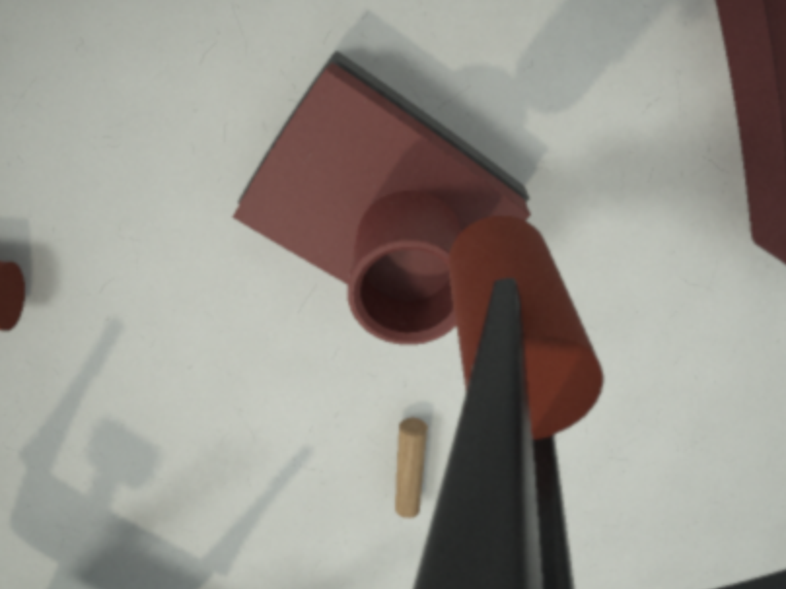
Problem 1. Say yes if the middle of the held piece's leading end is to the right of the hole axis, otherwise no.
Yes
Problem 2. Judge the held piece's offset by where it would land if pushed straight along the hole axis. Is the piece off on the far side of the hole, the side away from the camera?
No
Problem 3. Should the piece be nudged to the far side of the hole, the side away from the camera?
Yes
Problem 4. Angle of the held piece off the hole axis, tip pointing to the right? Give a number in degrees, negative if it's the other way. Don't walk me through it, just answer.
0.0
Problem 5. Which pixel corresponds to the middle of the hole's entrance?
[409, 296]
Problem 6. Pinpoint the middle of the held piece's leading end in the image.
[498, 261]
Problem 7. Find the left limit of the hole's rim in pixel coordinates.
[360, 303]
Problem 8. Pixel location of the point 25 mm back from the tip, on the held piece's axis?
[511, 305]
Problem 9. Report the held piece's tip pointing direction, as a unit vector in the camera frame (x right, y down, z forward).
[-0.18, -0.60, 0.78]
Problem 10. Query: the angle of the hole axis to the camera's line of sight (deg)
32.7
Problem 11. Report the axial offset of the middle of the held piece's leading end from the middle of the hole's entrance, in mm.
3.5
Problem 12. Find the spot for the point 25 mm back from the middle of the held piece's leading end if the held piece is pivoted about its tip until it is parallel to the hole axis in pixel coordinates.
[511, 305]
